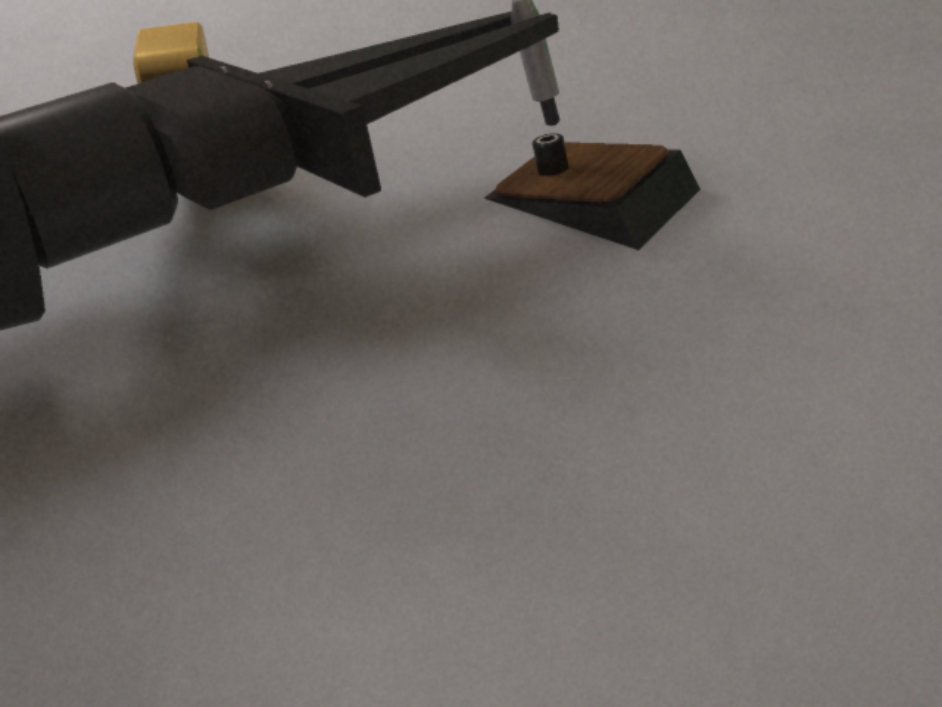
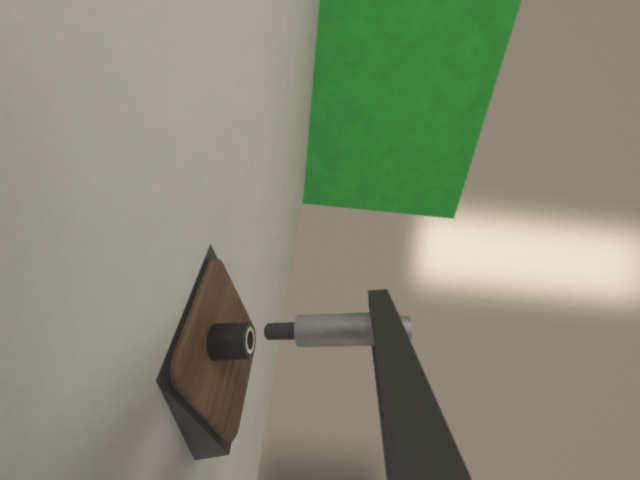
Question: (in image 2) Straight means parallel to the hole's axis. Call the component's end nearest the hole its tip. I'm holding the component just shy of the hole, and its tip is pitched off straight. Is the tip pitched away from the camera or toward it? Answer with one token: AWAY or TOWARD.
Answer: AWAY
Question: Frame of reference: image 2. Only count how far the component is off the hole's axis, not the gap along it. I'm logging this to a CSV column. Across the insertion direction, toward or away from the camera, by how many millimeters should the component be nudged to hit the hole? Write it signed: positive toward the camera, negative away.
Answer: 3.0
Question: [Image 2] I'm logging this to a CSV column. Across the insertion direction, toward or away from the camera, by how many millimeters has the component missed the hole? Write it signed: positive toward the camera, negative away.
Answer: -3.0
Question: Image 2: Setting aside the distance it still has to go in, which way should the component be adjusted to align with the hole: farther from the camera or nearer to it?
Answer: Nearer
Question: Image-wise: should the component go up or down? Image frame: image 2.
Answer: Down
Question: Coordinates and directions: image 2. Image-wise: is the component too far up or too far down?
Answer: Too far up
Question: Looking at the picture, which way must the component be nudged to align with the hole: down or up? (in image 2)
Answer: Down
